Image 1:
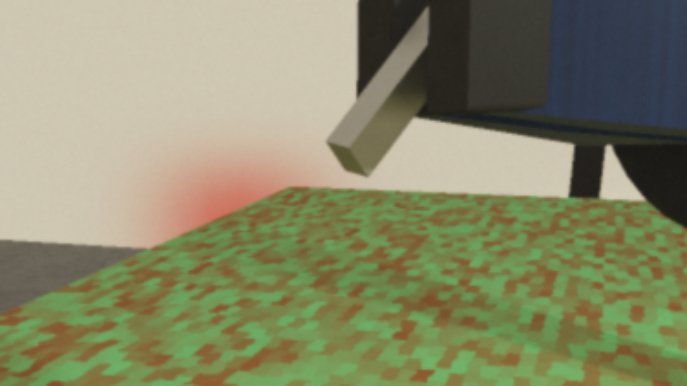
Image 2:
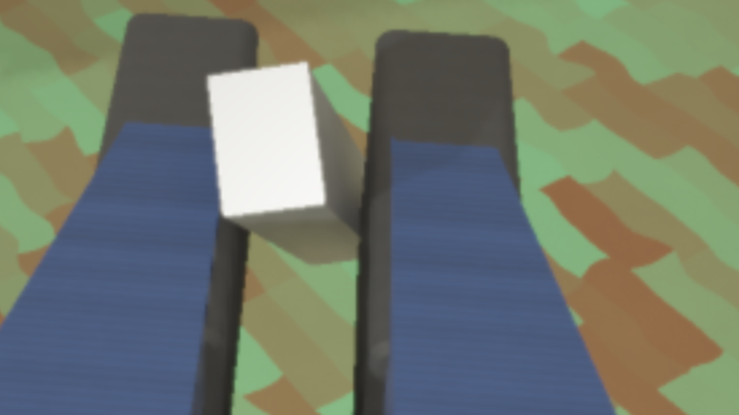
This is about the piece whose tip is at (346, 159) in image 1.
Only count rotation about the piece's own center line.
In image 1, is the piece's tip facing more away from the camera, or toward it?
toward
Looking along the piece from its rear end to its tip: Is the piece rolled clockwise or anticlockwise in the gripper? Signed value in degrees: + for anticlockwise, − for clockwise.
10.9
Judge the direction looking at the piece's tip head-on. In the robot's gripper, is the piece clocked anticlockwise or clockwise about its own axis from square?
clockwise
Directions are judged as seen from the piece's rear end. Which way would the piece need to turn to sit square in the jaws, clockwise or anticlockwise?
clockwise
